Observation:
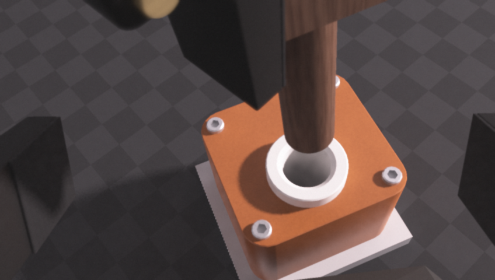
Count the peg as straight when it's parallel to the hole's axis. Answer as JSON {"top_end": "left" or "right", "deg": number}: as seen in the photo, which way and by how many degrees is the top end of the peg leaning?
{"top_end": "left", "deg": 4}

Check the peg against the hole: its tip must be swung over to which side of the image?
Left

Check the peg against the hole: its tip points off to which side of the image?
Right
